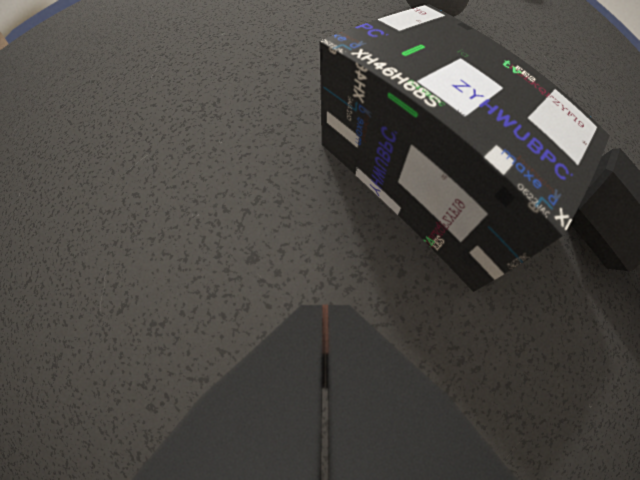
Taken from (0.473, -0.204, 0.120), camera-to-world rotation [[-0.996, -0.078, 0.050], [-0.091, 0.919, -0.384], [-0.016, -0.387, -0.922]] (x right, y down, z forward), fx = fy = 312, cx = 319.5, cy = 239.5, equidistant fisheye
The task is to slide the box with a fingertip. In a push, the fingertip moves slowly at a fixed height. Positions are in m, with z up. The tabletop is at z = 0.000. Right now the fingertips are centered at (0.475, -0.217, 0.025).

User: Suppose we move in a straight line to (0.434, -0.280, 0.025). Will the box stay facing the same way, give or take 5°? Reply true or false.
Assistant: true

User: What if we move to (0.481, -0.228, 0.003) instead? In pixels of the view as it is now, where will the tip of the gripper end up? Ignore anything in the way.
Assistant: (311, 298)

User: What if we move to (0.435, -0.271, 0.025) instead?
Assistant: (440, 183)

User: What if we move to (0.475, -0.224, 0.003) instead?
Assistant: (326, 309)

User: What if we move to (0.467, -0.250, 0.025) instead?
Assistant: (356, 224)

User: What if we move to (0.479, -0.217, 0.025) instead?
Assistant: (310, 319)
